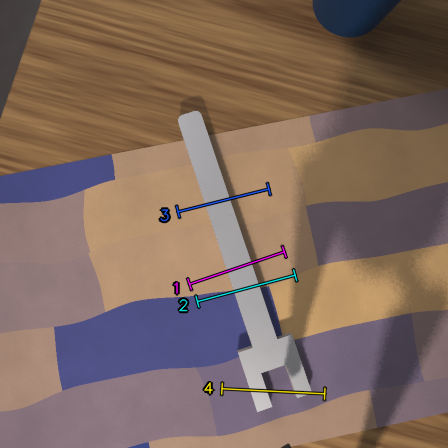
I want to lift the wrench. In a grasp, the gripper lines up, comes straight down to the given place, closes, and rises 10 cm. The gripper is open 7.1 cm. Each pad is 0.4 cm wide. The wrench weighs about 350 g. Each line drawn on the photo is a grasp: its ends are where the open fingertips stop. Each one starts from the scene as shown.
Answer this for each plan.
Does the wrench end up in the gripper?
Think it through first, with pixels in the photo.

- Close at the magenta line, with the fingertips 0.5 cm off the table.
Open fingertips: (189, 284) and (284, 251)
Way in: clear.
The fingers overlap it by 0.6 cm from their tips.
Width at the pads: 1.7 cm
Once gripped, the pads press on it head-on.
Weight: about 350 g
Center of mass: (238, 265), 0.1 cm horizontally from the middle of where it's gripped
The pads can hold that.
Answer: Yes.

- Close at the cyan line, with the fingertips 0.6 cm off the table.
Open fingertips: (197, 301) and (295, 275)
Way in: clear.
The fingers overlap it by 0.4 cm from their tips.
Width at the pads: 1.7 cm
Once gripped, the pads press on it head-on.
Weight: about 350 g
Center of mass: (238, 265), 1.7 cm horizontally from the middle of where it's gripped
The pads can hold that.
Answer: Yes.
